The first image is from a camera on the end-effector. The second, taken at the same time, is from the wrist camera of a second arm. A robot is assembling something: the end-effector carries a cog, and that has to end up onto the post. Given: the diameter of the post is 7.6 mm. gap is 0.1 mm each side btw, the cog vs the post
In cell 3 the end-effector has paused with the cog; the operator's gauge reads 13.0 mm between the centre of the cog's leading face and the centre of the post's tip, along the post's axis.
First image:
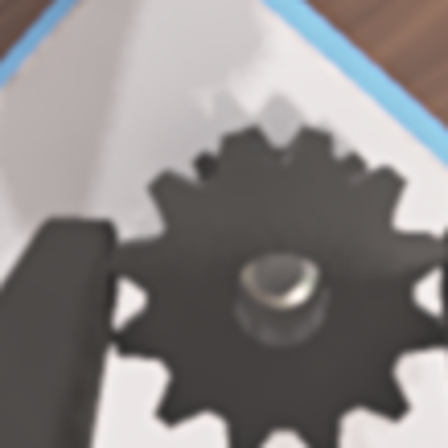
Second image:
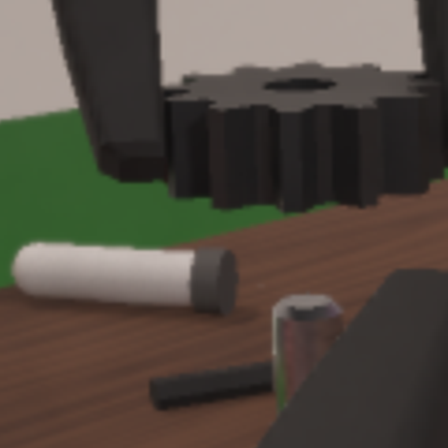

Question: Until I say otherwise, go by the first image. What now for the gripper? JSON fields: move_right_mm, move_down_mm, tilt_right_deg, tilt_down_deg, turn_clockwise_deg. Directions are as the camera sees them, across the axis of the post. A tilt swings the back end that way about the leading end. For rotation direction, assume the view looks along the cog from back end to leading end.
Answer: {"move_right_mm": 0.0, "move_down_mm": 0.0, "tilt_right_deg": -1, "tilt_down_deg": 1, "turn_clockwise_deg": 0}
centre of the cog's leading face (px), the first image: [278, 287]
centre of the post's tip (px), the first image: [278, 271]
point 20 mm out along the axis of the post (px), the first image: [278, 297]
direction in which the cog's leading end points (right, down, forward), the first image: [-0.03, 0.06, 1.00]
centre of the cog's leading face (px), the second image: [302, 179]
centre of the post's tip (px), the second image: [306, 300]
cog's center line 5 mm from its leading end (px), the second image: [300, 132]
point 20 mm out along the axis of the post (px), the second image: [301, 113]
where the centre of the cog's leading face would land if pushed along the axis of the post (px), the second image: [306, 300]
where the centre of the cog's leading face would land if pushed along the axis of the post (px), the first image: [279, 271]
